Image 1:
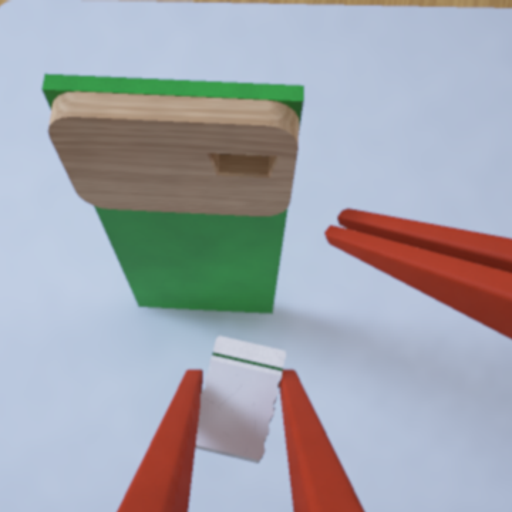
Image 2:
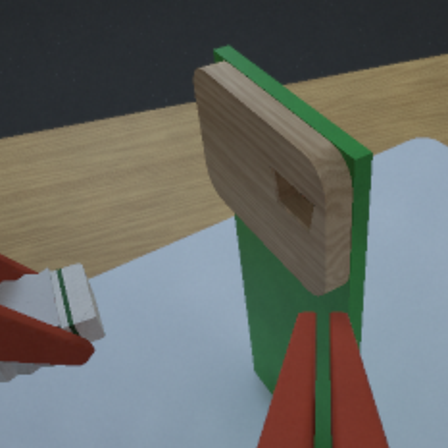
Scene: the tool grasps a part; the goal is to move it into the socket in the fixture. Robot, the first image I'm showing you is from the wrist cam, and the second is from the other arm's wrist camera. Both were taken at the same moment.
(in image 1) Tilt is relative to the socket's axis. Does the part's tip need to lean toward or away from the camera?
It needs to lean away from the camera.
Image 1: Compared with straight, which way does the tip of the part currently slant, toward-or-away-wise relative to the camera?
Toward the camera
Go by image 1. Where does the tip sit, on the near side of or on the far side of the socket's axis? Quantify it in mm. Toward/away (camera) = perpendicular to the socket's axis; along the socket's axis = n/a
0.4 mm to the far side
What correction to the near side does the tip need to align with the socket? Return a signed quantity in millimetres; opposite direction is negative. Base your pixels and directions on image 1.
0.4
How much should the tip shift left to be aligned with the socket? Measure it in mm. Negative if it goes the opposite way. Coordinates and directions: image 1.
6.1
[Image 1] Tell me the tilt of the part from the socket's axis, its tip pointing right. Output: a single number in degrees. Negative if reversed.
10
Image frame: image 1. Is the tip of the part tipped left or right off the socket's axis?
right
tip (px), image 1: (251, 347)
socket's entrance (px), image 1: (243, 166)
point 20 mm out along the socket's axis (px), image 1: (240, 217)
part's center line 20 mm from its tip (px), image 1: (236, 409)
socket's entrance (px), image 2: (292, 201)
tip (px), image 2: (94, 302)
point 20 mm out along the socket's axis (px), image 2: (235, 225)
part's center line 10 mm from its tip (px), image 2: (55, 314)
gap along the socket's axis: 65.5 mm
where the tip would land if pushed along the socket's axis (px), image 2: (303, 213)
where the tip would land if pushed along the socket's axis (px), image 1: (260, 167)
